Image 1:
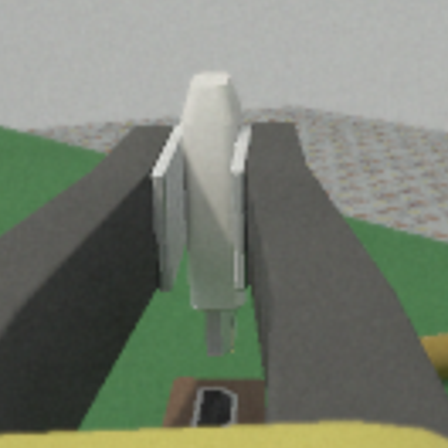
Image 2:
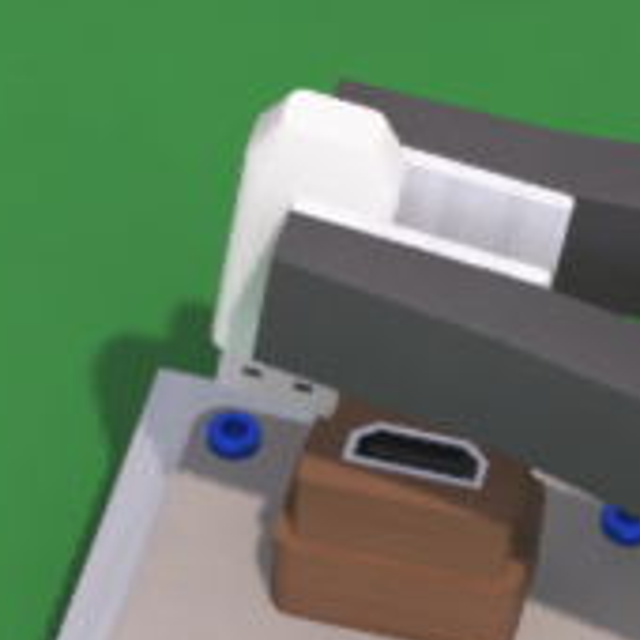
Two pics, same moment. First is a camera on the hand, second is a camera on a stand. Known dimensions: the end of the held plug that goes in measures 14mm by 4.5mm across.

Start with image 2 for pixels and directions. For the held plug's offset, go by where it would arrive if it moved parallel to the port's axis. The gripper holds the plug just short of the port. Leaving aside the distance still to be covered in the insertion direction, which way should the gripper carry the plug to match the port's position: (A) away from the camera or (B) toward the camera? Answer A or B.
B
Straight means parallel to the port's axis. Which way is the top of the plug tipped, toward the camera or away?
toward
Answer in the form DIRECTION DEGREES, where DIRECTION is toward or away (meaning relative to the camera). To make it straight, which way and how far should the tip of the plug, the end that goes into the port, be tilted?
toward 5
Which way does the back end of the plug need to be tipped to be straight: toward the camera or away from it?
The back end needs to be tipped away from the camera.
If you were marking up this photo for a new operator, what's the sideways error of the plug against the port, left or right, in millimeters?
Left, 16.8 mm
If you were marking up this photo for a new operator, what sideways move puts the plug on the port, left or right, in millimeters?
Right, 16.8 mm
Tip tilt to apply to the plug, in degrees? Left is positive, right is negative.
-5°
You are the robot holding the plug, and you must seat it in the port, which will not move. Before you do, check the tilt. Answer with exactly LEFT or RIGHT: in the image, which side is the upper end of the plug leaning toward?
RIGHT
